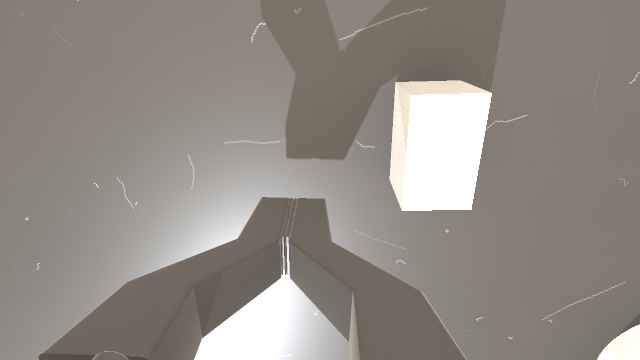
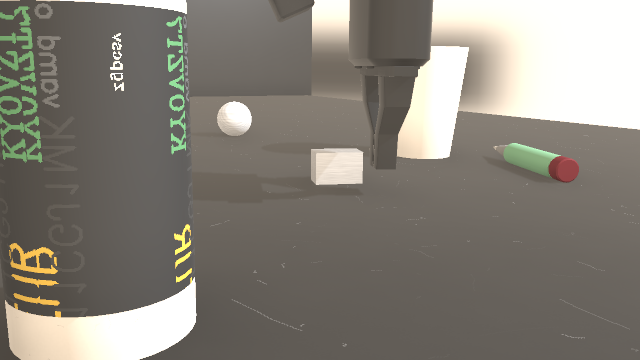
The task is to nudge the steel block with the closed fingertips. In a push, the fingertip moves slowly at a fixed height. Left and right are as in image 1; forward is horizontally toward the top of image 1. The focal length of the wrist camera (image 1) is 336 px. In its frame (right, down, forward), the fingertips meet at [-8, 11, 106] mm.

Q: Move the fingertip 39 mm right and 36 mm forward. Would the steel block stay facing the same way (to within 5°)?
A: No
